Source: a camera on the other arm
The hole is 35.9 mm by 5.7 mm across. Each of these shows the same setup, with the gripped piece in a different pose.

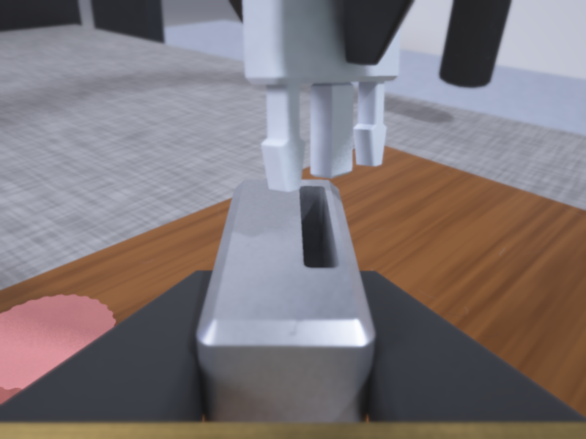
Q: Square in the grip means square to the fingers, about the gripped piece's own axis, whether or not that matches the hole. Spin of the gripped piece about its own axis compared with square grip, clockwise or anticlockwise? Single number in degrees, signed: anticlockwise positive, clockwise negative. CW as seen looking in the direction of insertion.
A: -13

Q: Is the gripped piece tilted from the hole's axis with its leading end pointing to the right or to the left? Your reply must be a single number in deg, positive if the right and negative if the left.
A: 2

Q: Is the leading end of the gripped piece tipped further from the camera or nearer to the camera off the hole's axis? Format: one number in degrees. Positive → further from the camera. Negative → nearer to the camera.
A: -9

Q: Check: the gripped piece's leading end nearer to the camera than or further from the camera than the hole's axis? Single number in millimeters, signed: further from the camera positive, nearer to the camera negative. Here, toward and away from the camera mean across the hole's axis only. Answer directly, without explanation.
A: 1
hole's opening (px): (315, 220)

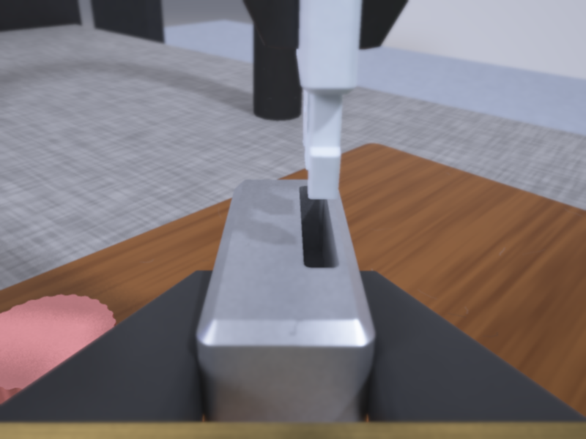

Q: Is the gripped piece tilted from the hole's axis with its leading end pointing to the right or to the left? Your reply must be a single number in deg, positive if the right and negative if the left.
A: 0

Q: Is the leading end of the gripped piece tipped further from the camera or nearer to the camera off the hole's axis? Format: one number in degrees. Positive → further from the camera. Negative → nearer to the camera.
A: 0

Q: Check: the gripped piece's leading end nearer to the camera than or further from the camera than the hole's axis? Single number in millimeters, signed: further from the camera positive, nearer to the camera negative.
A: 0
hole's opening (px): (315, 220)

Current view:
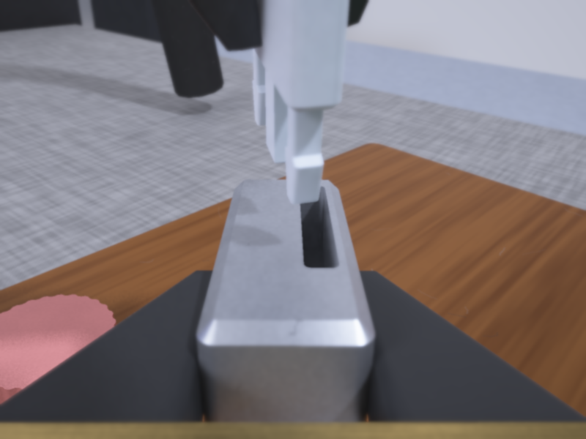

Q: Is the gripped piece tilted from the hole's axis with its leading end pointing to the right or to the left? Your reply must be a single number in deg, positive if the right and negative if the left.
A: -1

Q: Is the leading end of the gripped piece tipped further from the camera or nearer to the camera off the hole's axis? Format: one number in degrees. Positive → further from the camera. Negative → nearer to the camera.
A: 11

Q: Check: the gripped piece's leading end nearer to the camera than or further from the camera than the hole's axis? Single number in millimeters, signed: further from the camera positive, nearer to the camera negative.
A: -1
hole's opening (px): (315, 220)

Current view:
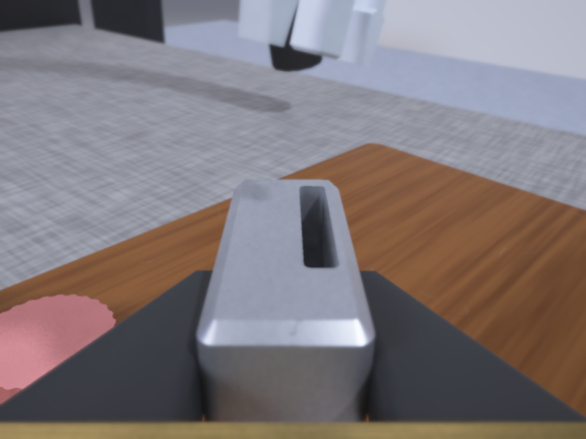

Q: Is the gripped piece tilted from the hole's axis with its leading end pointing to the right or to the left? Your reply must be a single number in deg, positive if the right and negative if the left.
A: -12

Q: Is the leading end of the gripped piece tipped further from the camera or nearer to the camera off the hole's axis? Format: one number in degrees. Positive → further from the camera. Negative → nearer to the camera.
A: -7

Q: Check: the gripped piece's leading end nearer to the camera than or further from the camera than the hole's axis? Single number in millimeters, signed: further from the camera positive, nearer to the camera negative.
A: -16
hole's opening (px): (315, 220)

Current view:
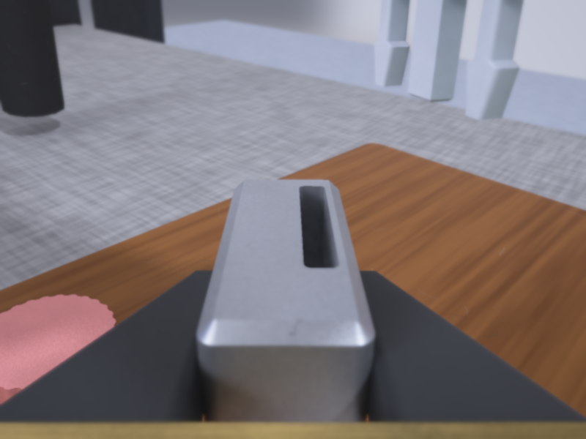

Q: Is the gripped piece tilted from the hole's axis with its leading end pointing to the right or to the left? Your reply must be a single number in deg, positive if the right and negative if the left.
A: 0

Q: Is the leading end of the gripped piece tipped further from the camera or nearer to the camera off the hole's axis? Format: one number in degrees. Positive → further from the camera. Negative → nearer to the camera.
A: 0

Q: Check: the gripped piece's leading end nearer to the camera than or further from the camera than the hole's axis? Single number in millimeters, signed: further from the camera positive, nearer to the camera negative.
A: 3
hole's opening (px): (315, 220)

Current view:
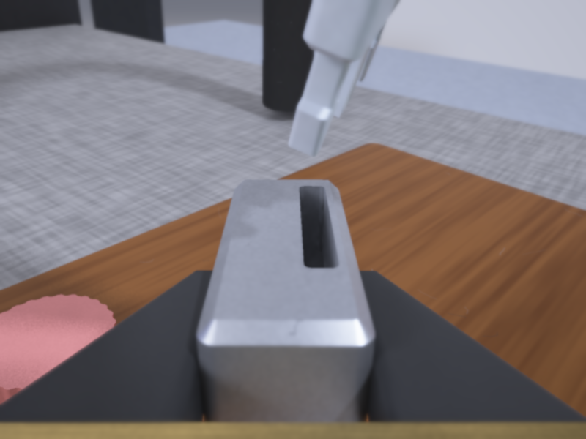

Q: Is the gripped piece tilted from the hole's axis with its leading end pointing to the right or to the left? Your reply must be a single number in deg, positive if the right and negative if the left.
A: -15

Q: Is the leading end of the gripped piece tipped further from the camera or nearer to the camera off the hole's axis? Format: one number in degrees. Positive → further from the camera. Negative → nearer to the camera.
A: 19

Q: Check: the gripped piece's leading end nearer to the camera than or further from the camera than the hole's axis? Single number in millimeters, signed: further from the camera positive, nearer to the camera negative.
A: -2
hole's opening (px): (315, 220)
